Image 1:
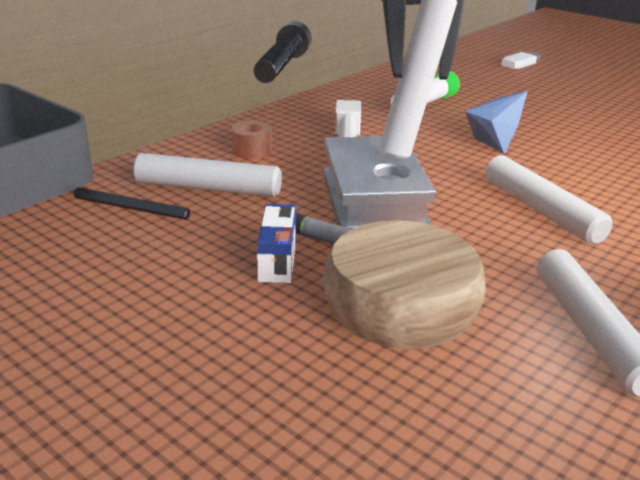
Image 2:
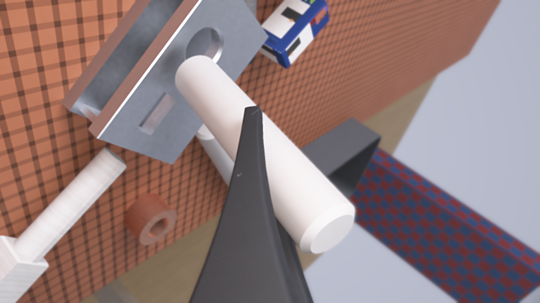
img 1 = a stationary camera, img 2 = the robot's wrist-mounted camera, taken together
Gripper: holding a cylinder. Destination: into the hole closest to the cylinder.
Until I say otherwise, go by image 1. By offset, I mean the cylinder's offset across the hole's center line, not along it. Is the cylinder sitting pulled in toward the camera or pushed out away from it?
Pushed out away from the camera, 11.0 mm.
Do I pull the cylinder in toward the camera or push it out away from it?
Pull it in toward the camera, 11.0 mm.
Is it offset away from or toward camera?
Away
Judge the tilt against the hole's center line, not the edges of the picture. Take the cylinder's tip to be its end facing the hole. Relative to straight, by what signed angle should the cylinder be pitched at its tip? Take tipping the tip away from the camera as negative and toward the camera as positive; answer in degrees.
-12°
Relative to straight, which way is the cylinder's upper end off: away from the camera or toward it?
Its upper end is off away from the camera.
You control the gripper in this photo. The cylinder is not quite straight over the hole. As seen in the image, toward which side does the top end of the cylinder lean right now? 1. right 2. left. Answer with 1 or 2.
1
